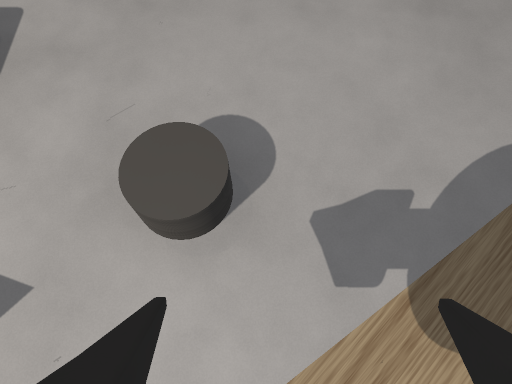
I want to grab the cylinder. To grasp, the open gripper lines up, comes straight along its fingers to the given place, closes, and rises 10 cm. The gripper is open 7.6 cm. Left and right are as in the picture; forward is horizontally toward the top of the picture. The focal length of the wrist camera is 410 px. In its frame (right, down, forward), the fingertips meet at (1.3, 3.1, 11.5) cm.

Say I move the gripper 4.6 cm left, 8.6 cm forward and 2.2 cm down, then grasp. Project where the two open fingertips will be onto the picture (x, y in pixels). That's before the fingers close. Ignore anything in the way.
(85, 101) and (267, 100)

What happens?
The fingers miss it, and close on air.

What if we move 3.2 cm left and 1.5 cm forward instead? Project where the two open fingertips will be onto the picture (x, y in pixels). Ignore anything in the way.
(64, 251) and (320, 252)
